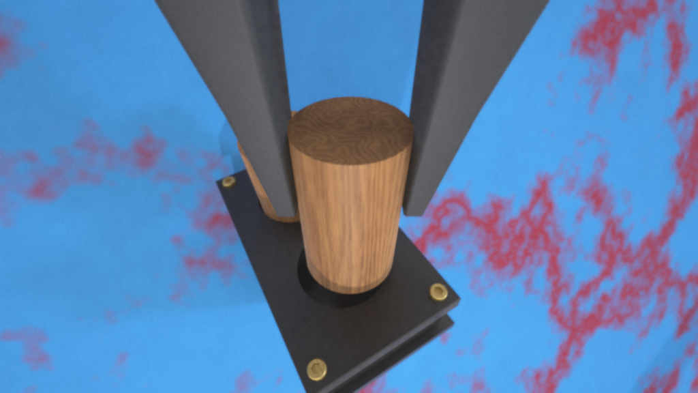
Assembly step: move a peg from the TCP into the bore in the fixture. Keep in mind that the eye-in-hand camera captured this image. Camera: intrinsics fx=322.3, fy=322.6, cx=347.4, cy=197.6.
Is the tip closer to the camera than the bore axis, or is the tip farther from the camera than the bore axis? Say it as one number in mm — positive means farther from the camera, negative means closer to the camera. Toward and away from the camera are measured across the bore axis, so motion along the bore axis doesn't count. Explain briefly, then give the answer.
Tip at (349, 254), bore at (341, 264)
Gap along the axis ≈ 3.3 mm
Pushed straight in, it lands at (350, 259)
Its miss has a component of 3.5 px farther from the camera
Scale that way ≈ 2.38 px/mm
Offset = 3.5 / 2.38 = 1.5 mm
Answer: +1.5

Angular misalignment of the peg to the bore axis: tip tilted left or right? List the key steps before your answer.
Tip at (349, 254)
50 mm back along its center line: (350, 139)
If it were straight, that would be at (338, 150)
The difference has a component of 14.0 px right
At about 3.94 px/mm, that's 14.0 / 3.94 = 3.6 mm
Its rear end leans asin(3.6 / 50) = 4° that way, so its tip points left
Answer: left

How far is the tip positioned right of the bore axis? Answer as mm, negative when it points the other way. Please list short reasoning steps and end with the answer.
Tip at (349, 254), bore at (341, 264)
Gap along the axis ≈ 3.3 mm
Pushed straight in, it lands at (350, 259)
Its miss has a component of 8.8 px right
Scale that way ≈ 2.69 px/mm
Offset = 8.8 / 2.69 = 3.3 mm
Answer: +3.3

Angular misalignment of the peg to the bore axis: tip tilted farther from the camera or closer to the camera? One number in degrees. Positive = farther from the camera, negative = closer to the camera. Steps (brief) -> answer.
If it were straight, the peg would be seen about 31° from end-on
It's seen about 36° from end-on
Its rear end leans 36 - 31 = 5° farther from the camera, so its tip points closer to the camera
Answer: -5

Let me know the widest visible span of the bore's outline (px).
90 px

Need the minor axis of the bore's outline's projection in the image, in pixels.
80 px

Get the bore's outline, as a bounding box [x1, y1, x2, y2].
[297, 227, 387, 307]

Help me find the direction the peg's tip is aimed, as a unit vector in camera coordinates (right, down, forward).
[0.00, 0.72, 0.70]
